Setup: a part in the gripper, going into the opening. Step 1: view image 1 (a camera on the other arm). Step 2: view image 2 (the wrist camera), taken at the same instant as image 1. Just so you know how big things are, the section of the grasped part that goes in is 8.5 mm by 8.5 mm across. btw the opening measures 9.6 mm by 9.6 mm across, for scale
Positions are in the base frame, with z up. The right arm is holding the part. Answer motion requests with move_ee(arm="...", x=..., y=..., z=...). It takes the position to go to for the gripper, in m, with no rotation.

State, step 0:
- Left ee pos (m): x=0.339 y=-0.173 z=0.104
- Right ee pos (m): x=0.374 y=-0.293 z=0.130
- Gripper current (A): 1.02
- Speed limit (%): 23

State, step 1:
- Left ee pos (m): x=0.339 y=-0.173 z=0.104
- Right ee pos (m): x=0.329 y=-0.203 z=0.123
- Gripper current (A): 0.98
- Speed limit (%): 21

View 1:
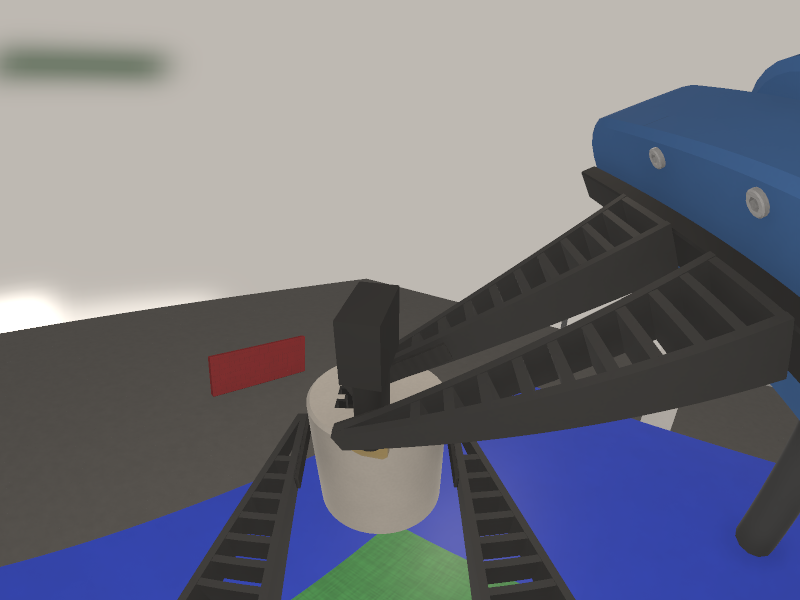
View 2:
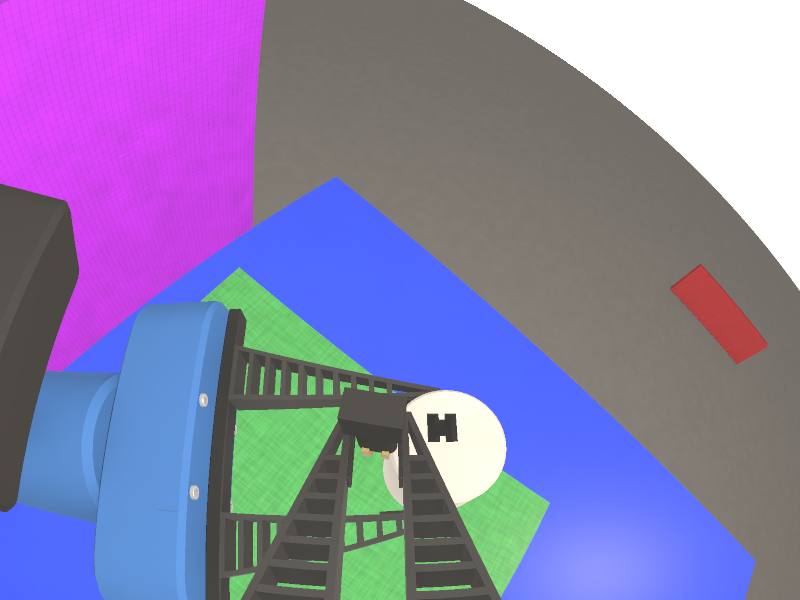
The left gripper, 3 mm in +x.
move_ee(arm="left", x=0.342, y=-0.173, z=0.104)
